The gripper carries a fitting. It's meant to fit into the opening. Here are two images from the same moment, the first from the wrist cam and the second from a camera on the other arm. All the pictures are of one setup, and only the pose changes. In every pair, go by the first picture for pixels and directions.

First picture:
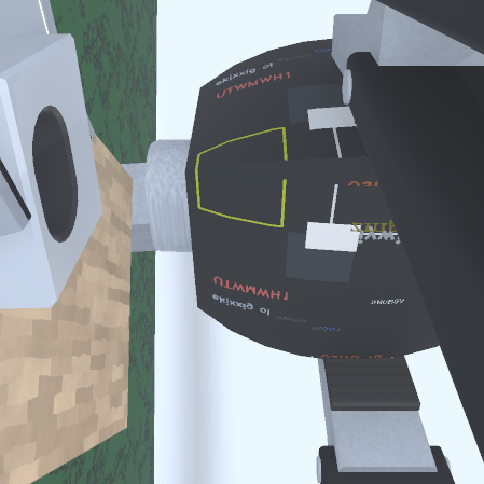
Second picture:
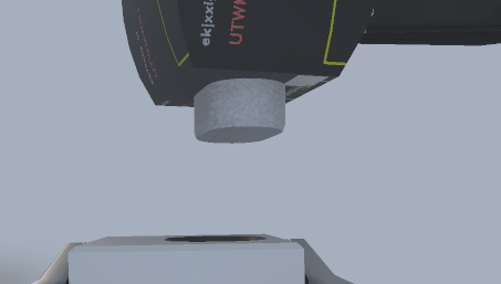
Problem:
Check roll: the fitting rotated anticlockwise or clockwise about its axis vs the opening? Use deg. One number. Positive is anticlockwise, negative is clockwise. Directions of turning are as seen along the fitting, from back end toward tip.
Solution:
+13.2
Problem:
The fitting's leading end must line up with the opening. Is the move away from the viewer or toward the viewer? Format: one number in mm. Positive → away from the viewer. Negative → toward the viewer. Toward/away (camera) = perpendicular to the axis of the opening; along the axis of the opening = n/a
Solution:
+4
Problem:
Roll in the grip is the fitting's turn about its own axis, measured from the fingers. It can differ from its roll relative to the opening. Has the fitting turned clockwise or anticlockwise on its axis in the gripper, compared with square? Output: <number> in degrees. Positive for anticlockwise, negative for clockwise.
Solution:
+13.2
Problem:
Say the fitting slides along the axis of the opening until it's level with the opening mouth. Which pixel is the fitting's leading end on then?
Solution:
(51, 199)

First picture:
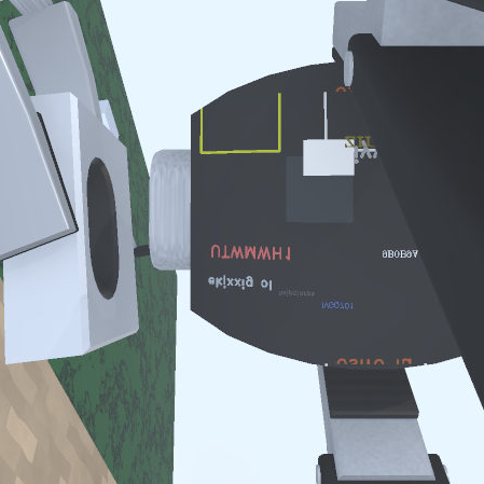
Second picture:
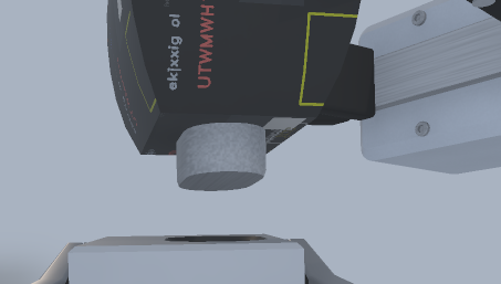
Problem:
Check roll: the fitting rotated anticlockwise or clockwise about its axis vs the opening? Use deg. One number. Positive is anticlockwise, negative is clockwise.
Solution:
+9.5
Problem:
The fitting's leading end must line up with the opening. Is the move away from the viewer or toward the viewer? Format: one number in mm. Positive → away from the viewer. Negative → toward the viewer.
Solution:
+1
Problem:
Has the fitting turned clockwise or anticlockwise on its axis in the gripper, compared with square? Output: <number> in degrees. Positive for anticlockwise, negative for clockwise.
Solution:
-27.2
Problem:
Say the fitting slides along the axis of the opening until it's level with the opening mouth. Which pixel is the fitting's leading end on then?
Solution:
(102, 215)

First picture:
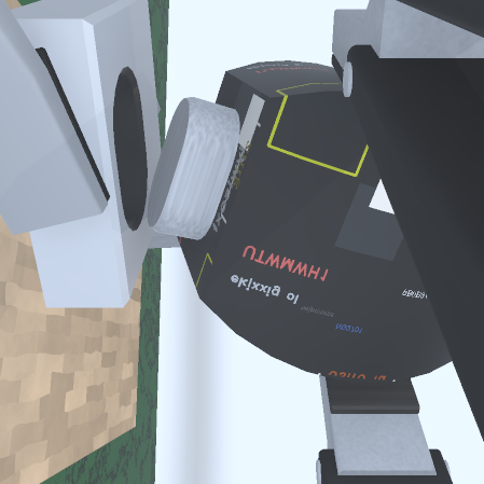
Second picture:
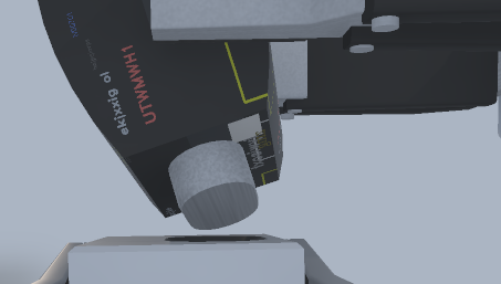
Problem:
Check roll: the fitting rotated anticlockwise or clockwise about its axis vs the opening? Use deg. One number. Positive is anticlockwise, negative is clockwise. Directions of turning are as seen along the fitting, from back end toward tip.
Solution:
-8.5
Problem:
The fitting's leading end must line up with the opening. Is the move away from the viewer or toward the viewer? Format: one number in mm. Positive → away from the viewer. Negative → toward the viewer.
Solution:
+1
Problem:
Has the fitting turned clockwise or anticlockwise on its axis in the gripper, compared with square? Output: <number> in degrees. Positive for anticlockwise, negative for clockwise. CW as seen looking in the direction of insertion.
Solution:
-5.5
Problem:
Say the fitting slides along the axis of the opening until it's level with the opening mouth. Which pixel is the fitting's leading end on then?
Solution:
(131, 162)

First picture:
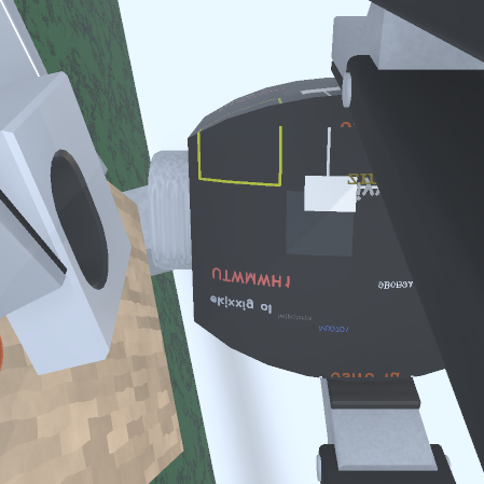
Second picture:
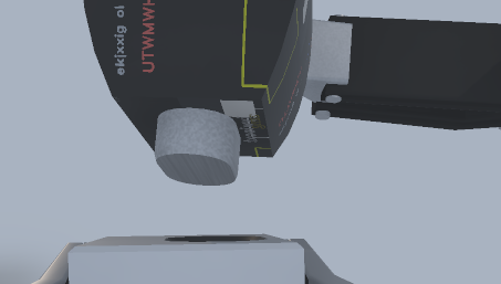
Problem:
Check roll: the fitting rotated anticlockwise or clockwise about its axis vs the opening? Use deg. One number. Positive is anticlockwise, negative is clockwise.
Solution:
-11.2
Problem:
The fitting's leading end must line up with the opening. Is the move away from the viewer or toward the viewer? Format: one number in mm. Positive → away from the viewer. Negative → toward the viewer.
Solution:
-5
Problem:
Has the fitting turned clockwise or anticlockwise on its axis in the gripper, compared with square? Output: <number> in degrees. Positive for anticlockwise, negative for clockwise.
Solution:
-11.2
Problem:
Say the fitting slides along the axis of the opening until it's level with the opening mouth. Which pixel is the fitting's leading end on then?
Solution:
(91, 225)

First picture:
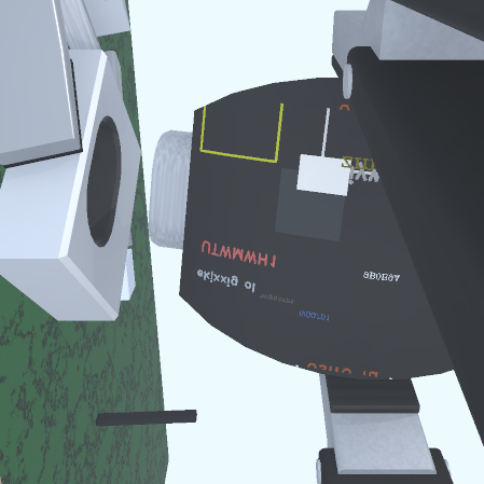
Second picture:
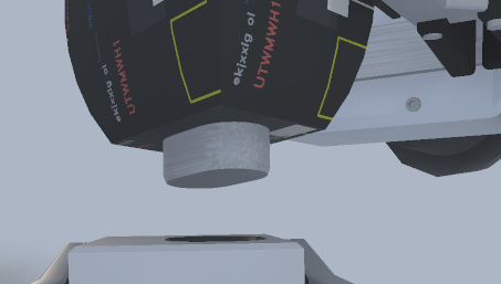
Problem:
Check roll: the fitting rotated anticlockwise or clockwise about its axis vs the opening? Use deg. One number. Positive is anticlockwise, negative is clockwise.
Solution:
+38.7
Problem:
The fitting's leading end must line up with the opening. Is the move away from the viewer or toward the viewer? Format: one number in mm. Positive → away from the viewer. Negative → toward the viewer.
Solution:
+2
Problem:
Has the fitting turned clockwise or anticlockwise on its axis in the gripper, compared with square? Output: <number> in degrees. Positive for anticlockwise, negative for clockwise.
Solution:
-17.4
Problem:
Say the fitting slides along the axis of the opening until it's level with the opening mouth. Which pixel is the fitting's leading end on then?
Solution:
(103, 187)
